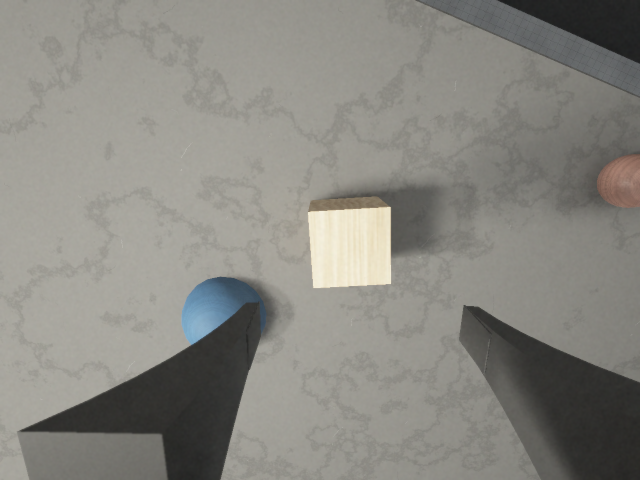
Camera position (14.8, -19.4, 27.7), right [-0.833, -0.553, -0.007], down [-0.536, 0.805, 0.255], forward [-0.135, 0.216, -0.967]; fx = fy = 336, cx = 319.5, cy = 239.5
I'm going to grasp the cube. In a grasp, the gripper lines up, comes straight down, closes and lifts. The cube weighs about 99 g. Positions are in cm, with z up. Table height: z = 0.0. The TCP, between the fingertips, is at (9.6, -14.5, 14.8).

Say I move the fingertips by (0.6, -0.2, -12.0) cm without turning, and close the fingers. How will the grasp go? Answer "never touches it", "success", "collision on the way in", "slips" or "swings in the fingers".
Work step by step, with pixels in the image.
Open fingertips: (282, 237) and (393, 239)
Their height above the table: 2.7 cm
Way in: clear.
The fingers overlap it by 2.8 cm from their tips.
Width at the pads: 5.5 cm
Once gripped, the pads press on it head-on.
Weight: about 99 g
Center of mass: (347, 238), 0.0 cm horizontally from the middle of where it's gripped
The pads can hold that.
Answer: success

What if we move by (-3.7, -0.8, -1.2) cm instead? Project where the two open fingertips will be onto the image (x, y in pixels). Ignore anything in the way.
(340, 333) and (522, 336)

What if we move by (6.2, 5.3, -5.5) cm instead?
(141, 289) and (284, 292)

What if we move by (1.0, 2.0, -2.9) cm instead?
(232, 312) and (397, 315)

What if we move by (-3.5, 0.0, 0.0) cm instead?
(328, 359) and (523, 362)
